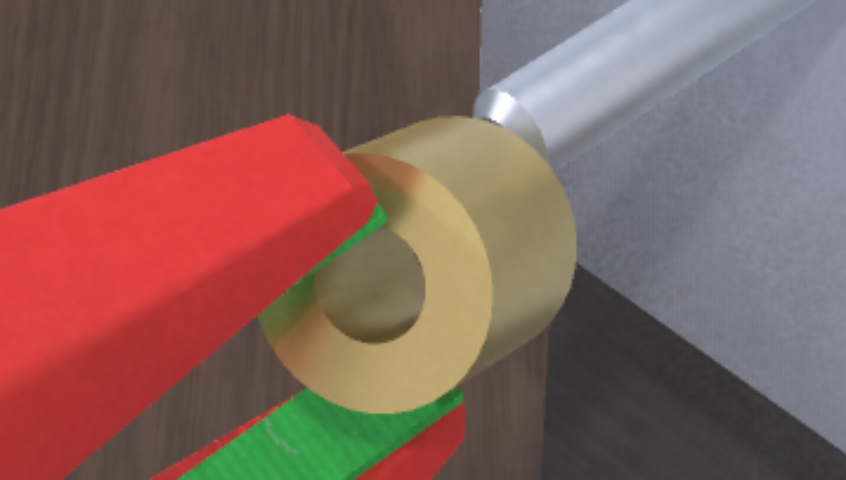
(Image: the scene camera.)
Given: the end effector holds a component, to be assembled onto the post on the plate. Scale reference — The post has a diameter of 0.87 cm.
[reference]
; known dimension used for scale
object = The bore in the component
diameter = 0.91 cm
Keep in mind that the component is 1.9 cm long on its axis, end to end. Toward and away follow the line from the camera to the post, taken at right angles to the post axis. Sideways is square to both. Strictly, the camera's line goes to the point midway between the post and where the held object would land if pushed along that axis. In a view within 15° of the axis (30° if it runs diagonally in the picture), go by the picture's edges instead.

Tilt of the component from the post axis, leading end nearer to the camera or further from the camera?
Further
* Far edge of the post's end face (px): (481, 156)
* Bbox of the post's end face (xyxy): [473, 117, 519, 175]
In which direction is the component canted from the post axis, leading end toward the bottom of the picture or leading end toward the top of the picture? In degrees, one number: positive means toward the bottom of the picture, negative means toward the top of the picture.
3.1
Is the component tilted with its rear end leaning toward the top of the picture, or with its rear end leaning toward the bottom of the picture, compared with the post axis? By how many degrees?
Up, 3.1°
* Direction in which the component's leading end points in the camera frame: [0.39, -0.09, 0.91]
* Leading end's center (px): (462, 237)
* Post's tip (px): (496, 146)
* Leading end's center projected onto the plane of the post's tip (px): (521, 198)
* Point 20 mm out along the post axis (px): (313, 263)
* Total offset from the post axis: 4.7 mm
